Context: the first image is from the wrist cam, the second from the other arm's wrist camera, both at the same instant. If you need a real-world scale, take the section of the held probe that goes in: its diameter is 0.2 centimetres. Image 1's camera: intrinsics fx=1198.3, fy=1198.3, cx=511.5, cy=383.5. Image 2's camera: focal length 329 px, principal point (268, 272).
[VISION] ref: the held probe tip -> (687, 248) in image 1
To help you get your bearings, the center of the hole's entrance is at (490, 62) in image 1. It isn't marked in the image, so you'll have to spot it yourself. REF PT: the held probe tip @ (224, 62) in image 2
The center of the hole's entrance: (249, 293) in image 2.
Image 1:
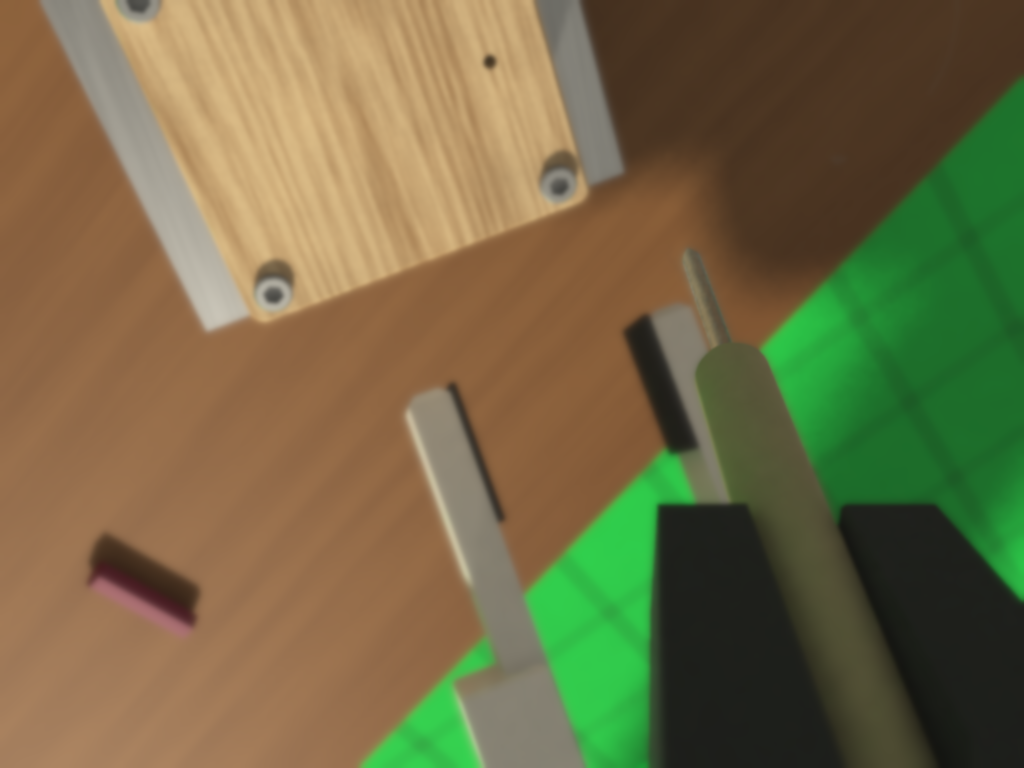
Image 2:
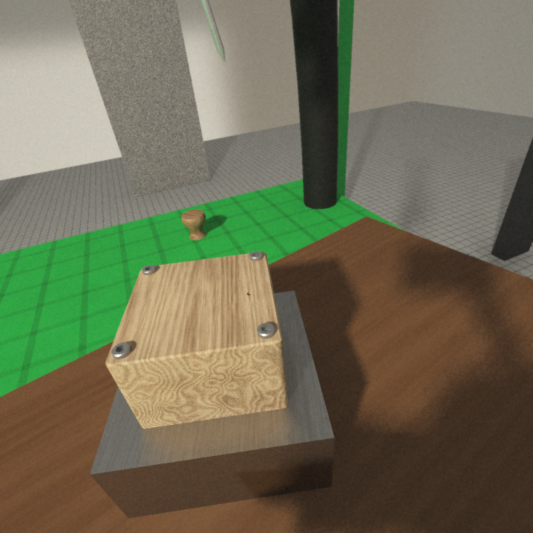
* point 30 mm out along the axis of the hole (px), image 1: (534, 112)
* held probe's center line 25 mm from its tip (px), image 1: (724, 354)
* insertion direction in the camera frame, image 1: [-0.23, -0.47, 0.85]
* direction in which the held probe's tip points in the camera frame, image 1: [0.00, -0.47, 0.88]
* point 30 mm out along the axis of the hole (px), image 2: (239, 231)
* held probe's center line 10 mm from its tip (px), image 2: (210, 19)
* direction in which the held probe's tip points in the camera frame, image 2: [0.30, 0.81, 0.50]
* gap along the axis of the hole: 83.7 mm
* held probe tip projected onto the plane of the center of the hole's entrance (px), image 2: (257, 293)
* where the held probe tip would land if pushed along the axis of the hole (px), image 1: (509, 58)

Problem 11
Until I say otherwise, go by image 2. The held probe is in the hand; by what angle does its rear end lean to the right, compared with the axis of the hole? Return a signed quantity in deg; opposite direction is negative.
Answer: -12

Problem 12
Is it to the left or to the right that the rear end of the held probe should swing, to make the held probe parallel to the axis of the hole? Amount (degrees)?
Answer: 12 deg right

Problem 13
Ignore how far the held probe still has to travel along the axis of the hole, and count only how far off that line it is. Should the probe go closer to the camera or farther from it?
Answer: Farther

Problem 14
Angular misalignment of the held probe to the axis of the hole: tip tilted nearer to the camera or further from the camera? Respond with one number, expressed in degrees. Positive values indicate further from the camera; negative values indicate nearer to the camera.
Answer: -5

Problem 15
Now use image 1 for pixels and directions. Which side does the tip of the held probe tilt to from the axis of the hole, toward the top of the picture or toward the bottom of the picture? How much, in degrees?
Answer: 1 deg down

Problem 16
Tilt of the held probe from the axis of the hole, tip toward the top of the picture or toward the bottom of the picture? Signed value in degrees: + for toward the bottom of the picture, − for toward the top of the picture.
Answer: +1
